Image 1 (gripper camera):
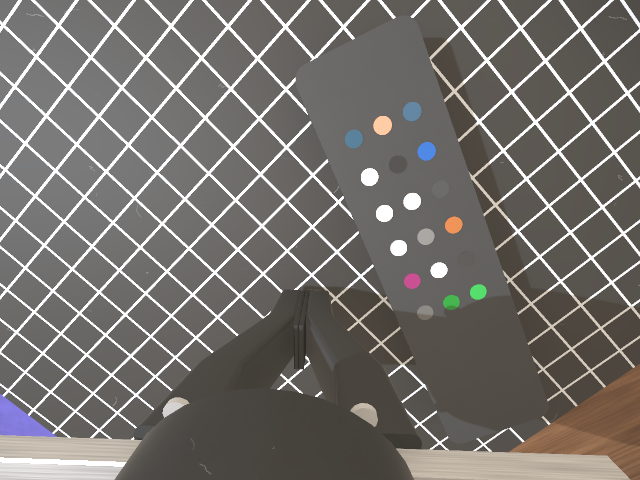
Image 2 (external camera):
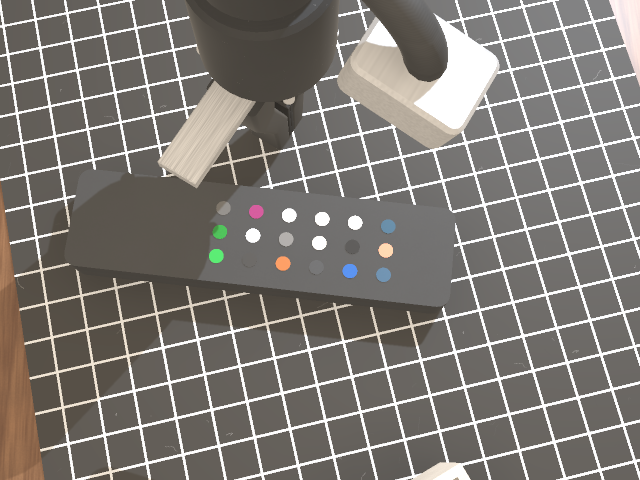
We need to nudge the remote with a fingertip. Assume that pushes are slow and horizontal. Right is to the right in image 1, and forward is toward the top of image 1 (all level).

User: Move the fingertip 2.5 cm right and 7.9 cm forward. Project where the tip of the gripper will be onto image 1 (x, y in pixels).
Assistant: (363, 131)

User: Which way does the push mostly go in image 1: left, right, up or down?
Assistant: up

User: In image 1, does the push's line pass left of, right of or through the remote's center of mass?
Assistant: Left of it

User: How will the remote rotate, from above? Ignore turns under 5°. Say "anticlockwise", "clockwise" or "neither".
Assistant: clockwise
